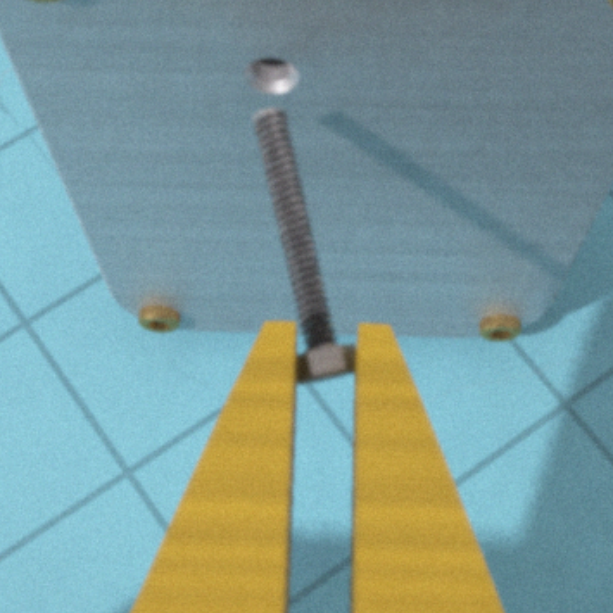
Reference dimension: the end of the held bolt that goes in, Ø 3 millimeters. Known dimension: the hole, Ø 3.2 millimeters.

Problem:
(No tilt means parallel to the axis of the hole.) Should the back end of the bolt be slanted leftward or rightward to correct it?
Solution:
It should be slanted leftward.
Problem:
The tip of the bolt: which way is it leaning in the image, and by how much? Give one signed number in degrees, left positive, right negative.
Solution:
15°
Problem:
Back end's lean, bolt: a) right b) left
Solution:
a
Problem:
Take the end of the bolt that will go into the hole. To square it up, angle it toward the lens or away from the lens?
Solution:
Away from the lens
